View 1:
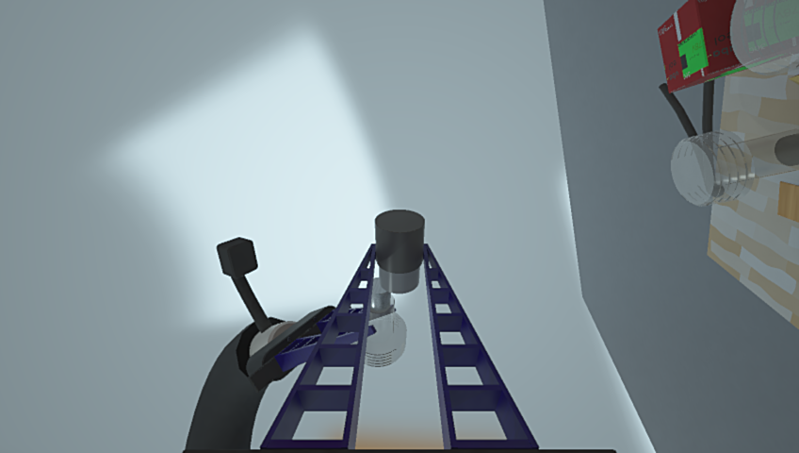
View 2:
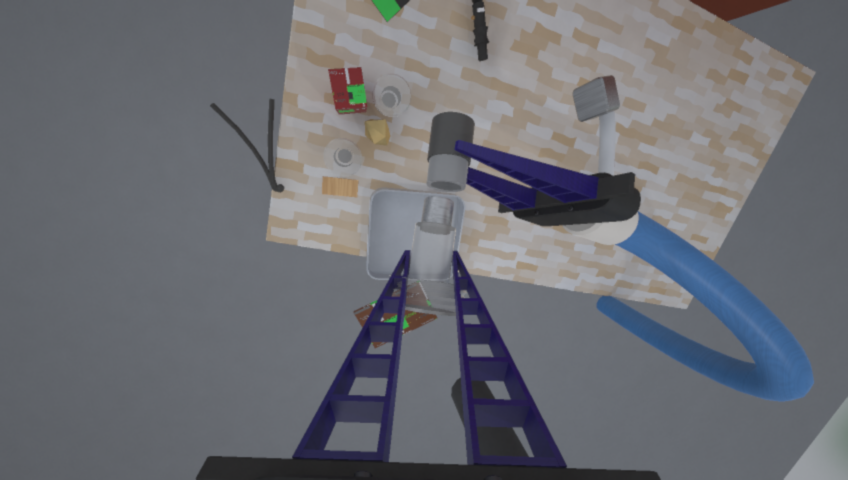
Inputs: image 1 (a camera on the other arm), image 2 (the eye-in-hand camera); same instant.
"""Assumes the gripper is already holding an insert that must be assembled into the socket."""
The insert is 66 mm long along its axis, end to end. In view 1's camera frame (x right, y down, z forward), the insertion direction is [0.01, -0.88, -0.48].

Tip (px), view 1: [378, 285]
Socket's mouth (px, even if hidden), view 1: [399, 280]
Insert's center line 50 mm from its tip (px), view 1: [378, 330]
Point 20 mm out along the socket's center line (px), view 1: [399, 302]
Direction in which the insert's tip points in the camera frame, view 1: [0.03, -0.86, -0.51]
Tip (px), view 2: [439, 200]
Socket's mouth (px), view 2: [445, 186]
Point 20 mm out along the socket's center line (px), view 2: [442, 215]
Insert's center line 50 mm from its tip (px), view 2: [428, 281]
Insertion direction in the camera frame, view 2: [0.12, -0.99, 0.10]
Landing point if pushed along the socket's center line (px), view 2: [442, 177]
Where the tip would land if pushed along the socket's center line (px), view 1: [377, 268]
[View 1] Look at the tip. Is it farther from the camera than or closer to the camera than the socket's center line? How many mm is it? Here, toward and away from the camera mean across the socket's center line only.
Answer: Farther, 13 mm
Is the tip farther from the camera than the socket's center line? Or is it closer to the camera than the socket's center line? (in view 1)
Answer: Farther
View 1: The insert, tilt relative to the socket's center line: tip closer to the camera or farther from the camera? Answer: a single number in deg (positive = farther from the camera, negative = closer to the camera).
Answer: -2.2
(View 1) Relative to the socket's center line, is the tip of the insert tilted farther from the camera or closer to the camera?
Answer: Closer
